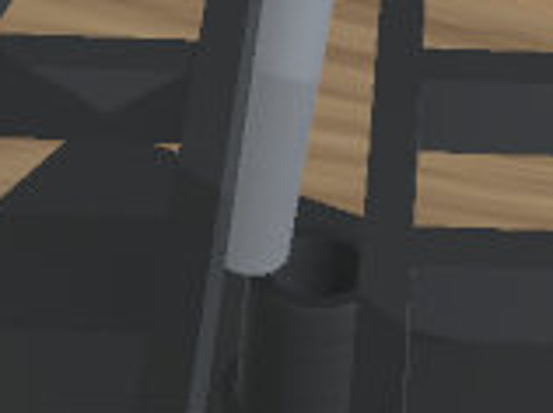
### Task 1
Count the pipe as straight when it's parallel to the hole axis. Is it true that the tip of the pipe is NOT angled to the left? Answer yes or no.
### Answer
no

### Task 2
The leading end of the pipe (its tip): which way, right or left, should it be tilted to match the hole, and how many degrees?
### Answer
Right, 4°

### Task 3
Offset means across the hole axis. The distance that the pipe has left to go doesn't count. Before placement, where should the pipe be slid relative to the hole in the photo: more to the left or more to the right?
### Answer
It should be slid more to the right.

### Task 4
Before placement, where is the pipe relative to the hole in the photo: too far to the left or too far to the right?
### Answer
It's too far to the left.

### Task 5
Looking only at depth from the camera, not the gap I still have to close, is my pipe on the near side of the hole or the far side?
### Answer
It's on the near side.

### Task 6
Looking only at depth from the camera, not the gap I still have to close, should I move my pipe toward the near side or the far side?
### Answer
Toward the far side.

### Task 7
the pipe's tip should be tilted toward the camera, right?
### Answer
yes

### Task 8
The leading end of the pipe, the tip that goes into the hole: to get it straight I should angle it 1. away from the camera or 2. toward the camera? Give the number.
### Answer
2

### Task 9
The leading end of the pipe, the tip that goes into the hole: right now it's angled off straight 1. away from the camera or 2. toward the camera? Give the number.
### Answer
1
